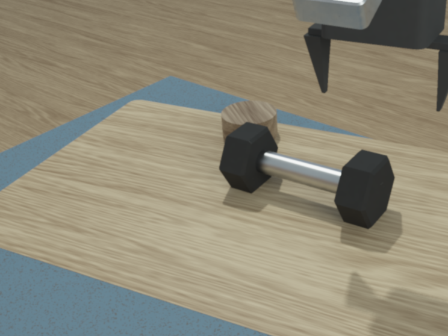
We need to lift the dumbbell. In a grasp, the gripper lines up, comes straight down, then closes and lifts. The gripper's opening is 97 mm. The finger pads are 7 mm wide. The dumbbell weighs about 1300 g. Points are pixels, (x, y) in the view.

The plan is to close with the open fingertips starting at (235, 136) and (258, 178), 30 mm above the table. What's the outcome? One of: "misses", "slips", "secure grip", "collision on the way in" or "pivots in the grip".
pivots in the grip
